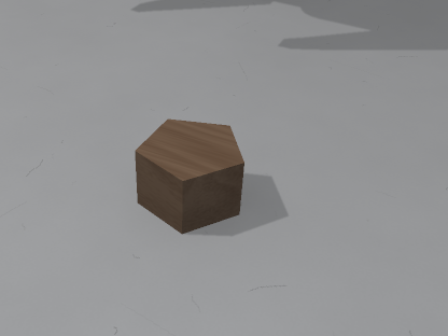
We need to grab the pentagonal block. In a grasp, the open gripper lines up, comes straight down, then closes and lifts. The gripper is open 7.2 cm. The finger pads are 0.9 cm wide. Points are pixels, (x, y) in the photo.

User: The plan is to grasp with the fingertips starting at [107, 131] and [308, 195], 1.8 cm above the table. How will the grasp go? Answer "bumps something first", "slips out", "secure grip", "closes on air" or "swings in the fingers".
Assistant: secure grip
